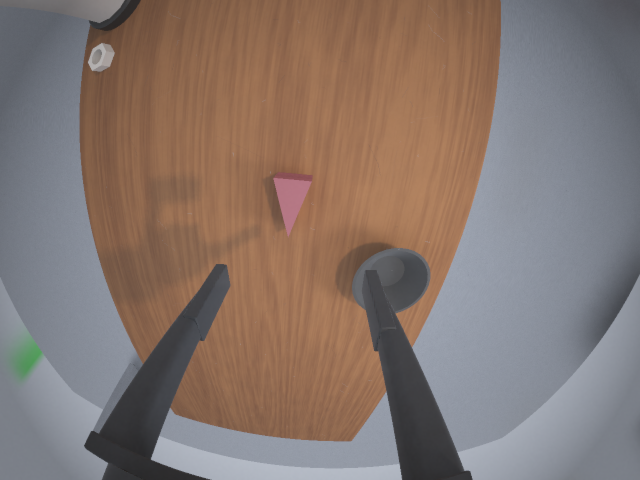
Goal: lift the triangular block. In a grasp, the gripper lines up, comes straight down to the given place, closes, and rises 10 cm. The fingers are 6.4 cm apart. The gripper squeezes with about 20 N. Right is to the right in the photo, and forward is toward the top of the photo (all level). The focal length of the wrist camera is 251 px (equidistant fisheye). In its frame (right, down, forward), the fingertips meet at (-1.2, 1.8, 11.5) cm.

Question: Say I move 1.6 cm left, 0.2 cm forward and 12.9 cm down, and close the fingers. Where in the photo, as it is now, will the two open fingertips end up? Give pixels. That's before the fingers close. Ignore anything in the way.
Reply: (257, 197) and (325, 199)

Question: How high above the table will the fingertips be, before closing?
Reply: 2.9 cm

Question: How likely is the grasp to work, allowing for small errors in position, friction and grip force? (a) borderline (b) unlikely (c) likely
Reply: a
